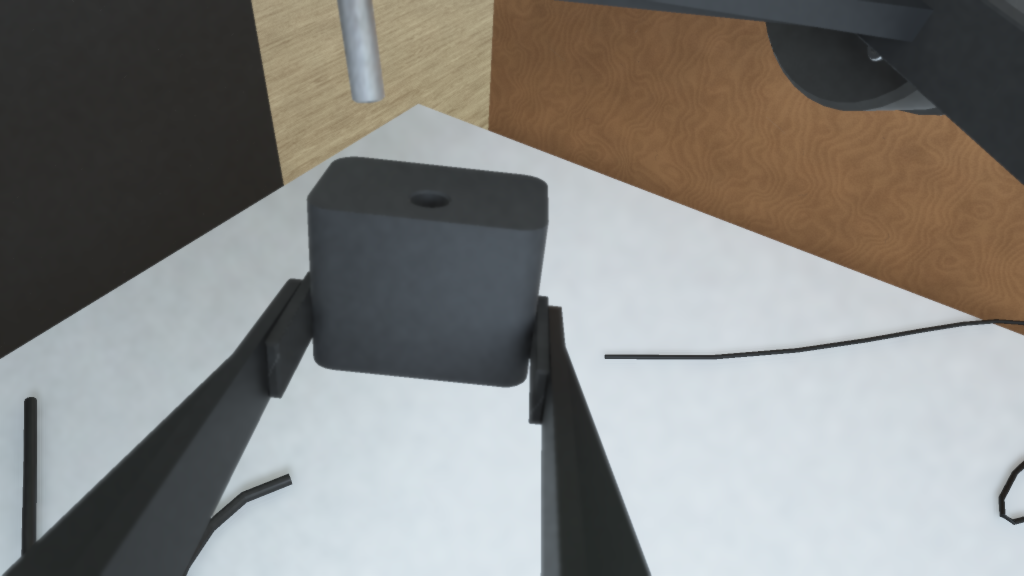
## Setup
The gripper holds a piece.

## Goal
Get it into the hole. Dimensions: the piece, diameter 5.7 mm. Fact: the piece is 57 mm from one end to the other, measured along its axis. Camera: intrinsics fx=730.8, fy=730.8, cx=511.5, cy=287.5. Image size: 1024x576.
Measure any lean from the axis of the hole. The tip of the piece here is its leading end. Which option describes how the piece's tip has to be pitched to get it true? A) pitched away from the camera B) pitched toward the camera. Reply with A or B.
A
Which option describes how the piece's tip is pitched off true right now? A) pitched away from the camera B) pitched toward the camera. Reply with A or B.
B
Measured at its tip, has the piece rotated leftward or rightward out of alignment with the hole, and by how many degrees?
Rightward, 8°
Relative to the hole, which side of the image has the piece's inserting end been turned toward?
Right
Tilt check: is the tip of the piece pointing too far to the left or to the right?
right
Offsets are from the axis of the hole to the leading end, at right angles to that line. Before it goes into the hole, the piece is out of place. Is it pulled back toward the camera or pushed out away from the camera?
Pushed out
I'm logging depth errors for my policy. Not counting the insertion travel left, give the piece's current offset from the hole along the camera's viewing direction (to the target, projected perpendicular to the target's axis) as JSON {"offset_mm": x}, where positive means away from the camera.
{"offset_mm": 15}
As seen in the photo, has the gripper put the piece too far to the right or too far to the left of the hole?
It has put it too far to the left.
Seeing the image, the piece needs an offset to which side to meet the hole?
The right
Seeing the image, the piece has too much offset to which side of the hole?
The left
